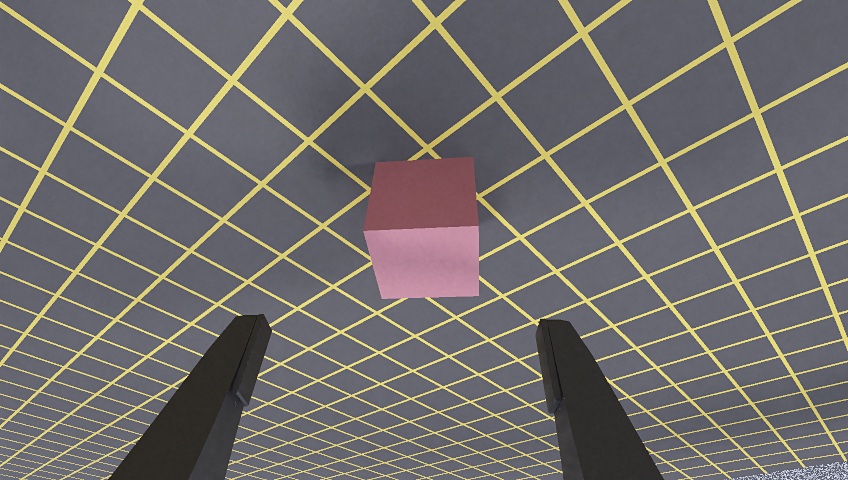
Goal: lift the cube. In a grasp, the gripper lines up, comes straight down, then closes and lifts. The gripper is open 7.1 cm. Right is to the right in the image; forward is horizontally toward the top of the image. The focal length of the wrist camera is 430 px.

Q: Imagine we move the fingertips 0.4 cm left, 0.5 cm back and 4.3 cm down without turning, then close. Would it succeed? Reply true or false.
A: true
